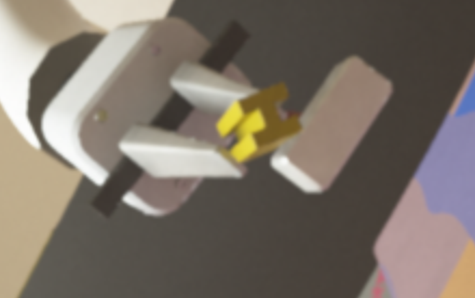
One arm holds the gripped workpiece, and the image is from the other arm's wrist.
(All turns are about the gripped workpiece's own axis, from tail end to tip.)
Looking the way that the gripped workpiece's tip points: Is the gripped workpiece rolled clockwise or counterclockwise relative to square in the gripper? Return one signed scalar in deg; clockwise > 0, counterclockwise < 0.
-31
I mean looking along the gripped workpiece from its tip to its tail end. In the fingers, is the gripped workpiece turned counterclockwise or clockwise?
clockwise
